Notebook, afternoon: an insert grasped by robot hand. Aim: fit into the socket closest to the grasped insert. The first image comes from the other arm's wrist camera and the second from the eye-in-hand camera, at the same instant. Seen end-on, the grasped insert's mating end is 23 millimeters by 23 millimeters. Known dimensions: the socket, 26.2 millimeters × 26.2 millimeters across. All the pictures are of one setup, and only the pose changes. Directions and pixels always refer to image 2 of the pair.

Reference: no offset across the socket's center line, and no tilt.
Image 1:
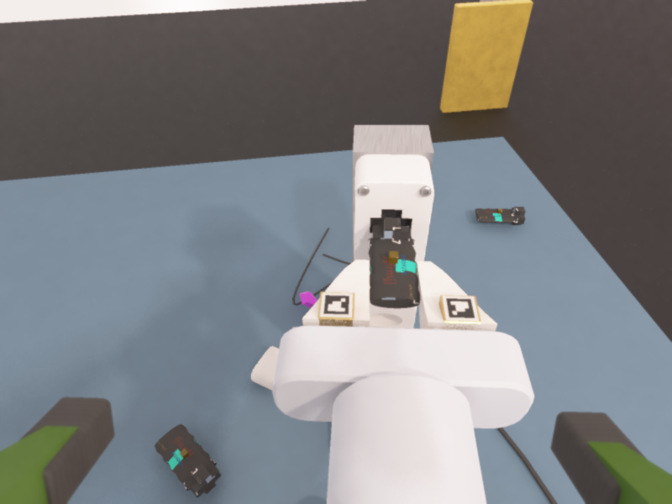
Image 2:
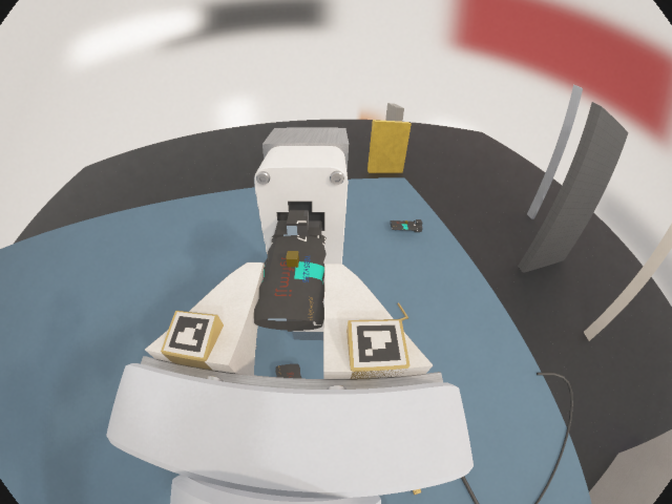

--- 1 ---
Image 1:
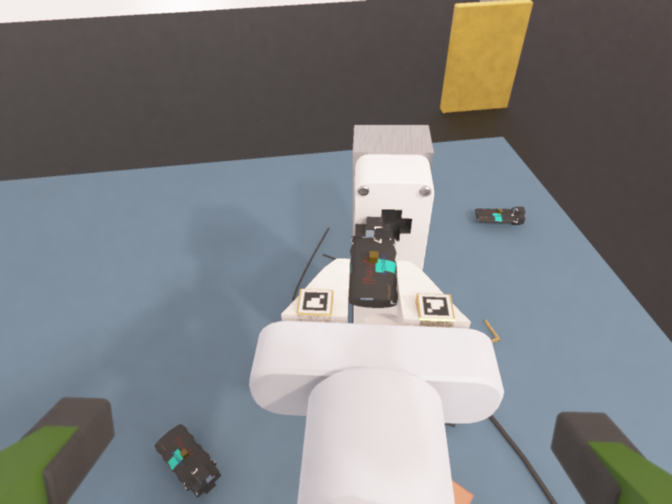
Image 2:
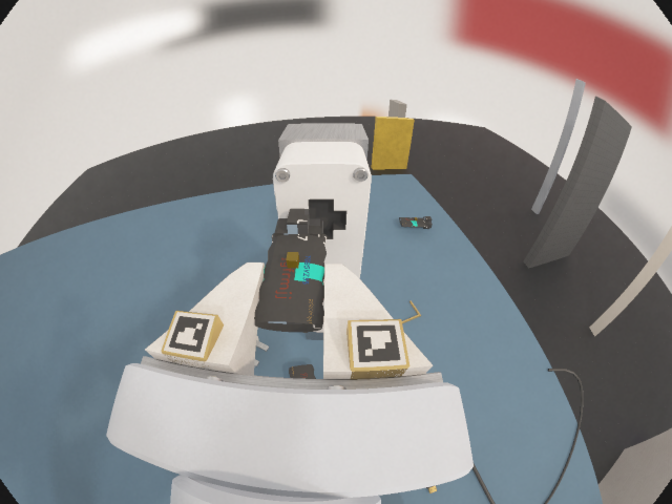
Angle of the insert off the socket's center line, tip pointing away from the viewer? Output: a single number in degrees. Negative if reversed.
-3
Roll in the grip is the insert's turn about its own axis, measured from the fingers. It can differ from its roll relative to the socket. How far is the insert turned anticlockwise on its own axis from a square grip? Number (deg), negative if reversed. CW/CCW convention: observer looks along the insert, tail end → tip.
0
